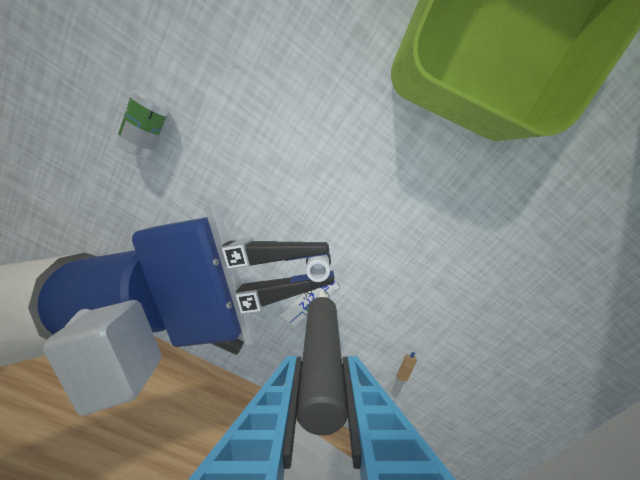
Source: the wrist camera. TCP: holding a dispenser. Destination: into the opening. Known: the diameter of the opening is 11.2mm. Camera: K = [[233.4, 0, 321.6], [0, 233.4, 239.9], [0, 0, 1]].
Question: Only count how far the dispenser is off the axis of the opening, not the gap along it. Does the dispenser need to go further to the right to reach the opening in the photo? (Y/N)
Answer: N

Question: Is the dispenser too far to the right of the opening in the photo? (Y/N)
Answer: Y

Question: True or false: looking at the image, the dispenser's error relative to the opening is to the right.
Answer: True

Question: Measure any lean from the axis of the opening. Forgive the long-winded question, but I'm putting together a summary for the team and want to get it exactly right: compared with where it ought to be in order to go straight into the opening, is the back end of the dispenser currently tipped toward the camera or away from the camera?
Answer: Away

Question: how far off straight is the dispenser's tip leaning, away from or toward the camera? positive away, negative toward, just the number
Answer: -3°

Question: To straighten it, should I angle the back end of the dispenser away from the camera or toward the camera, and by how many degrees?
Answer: Toward the camera, 3 degrees

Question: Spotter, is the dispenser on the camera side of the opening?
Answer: No
